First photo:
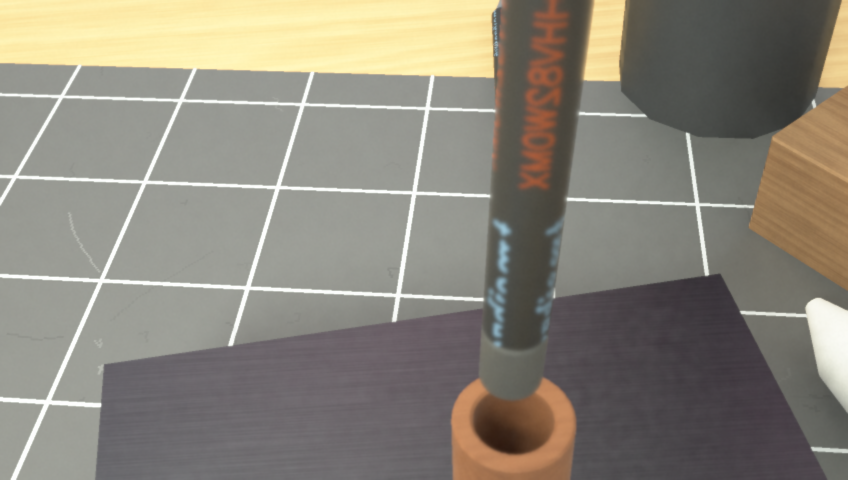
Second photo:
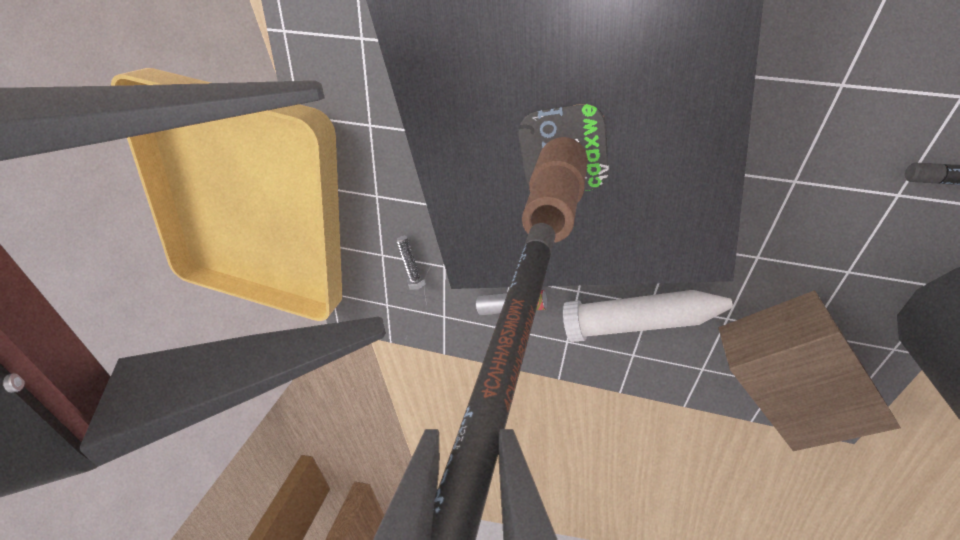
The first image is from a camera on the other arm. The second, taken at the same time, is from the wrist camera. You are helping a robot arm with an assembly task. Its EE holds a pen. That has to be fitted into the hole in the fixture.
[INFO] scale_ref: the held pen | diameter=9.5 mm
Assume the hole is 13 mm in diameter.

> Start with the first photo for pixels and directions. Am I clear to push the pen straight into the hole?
Yes. It's lined up and straight, so push it straight in.

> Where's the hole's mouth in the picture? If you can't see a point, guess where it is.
[513, 418]

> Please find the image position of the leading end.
[510, 378]

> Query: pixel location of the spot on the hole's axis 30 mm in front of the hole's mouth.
[519, 289]

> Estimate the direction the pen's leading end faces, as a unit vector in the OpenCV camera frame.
[0.00, 0.69, 0.72]

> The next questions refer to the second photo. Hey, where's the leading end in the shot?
[542, 233]

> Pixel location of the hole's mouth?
[547, 221]

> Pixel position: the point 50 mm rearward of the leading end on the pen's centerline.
[513, 327]

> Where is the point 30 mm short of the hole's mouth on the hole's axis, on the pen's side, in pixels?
[536, 264]

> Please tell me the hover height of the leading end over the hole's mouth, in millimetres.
10.8 mm

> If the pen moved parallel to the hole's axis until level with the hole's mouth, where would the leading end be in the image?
[546, 219]

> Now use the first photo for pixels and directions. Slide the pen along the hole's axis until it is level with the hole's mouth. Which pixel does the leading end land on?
[508, 420]

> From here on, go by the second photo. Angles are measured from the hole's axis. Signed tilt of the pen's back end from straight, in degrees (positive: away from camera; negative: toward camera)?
+2°

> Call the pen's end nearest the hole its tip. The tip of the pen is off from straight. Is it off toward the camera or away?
toward
